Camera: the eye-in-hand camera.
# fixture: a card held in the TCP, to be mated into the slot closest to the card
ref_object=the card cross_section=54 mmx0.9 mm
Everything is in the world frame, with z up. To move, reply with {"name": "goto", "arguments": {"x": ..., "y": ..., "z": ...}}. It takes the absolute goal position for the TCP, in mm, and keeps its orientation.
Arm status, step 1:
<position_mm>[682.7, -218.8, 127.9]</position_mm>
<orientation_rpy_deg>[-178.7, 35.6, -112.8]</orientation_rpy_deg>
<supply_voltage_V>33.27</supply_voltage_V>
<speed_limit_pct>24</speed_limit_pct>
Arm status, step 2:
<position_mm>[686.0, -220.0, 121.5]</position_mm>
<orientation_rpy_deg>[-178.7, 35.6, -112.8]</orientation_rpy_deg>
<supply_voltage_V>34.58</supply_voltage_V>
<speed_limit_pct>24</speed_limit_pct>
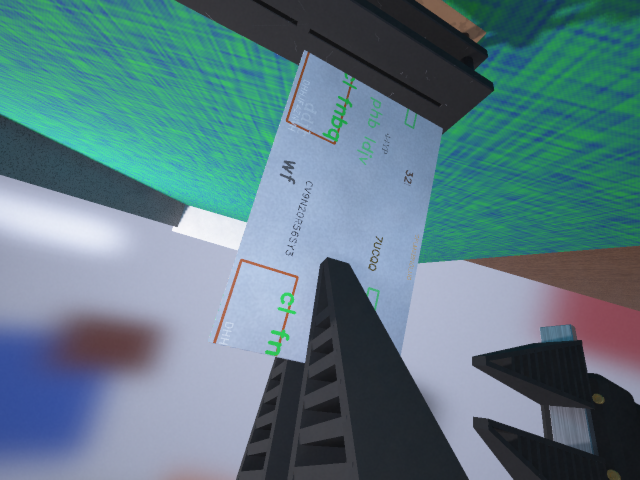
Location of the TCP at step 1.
[682.7, -218.8, 127.9]

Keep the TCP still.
{"name": "goto", "arguments": {"x": 686.0, "y": -220.0, "z": 121.5}}

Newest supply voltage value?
34.58 V
